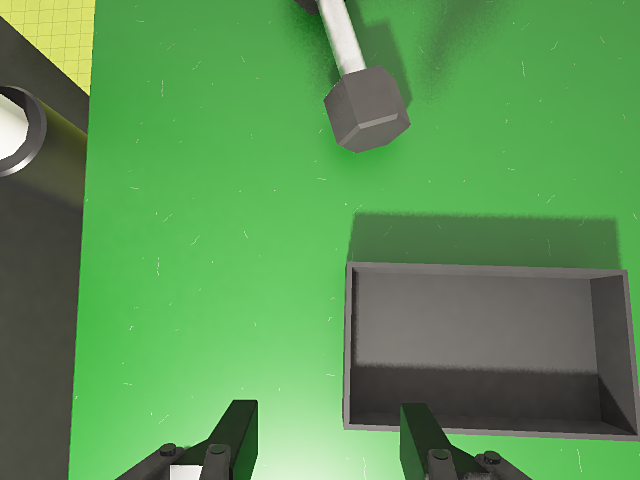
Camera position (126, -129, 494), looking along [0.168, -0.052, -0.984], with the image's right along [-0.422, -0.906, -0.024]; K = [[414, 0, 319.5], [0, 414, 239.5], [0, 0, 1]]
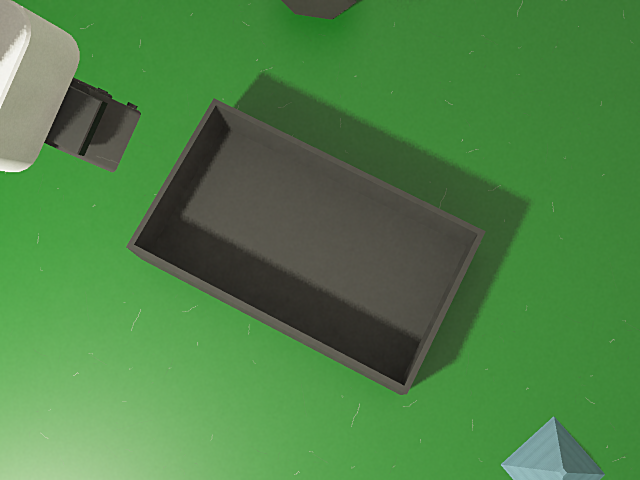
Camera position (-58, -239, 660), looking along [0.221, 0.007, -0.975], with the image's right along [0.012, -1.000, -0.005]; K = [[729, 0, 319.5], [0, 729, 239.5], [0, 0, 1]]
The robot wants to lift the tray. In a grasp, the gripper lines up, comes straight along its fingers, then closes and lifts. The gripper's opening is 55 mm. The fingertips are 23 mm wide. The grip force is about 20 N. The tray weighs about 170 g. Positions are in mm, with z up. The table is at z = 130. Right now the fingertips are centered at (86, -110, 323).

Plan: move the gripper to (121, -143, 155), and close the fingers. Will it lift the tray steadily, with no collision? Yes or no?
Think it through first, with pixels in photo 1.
Open fingertips: (313, 310) and (382, 311)
Their height above the table: 25 mm
Way in: clear.
The fingers overlap it by 21 mm from their tips.
Width at the pads: 3 mm
Once gripped, the pads press on it head-on.
Weight: about 170 g
Center of mass: (475, 344)
The pads can hold that.
Answer: Yes

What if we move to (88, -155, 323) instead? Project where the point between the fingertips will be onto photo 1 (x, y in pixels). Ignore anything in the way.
(431, 373)

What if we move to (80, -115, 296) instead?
(345, 419)

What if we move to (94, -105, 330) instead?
(308, 418)

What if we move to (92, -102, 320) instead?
(303, 420)
